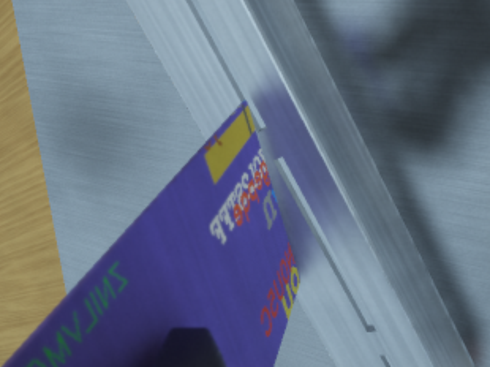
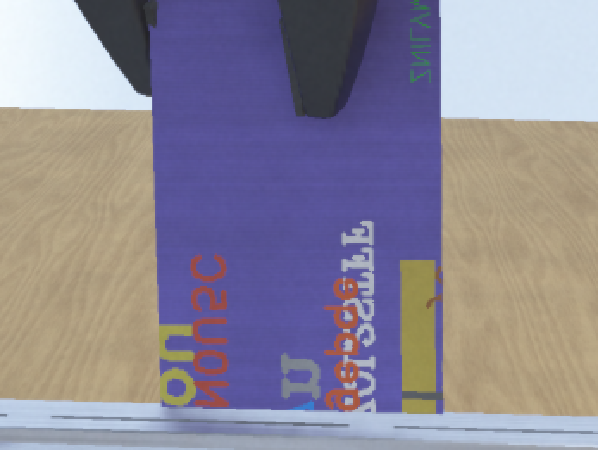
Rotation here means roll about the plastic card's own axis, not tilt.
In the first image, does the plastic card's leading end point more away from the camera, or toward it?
Away
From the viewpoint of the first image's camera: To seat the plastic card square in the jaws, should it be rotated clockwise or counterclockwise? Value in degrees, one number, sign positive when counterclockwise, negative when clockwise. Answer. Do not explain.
-19
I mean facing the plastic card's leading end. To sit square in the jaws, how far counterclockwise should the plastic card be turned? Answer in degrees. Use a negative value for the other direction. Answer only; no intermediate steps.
+19
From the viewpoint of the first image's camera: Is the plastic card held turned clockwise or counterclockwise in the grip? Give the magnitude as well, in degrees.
19 degrees counterclockwise
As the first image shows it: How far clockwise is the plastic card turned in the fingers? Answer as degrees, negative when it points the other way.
-19
